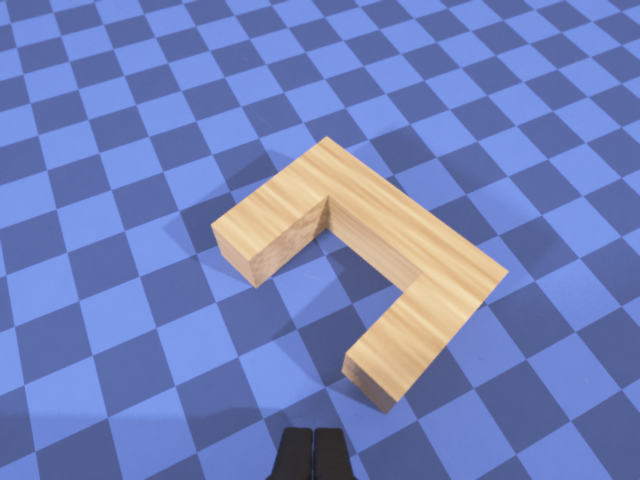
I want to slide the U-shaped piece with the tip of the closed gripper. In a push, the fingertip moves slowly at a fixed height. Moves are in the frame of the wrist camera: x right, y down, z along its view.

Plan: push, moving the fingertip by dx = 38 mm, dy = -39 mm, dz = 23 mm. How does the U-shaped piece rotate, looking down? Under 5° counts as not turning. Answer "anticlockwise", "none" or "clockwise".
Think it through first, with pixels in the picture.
The push goes from [312, 453] to [417, 316].
In the picture, it goes mostly up.
The center of mass is at [363, 253].
The push's line passes right of the center of mass.
Pushing up, right of the center of mass, turns it counterclockwise.
Answer: anticlockwise
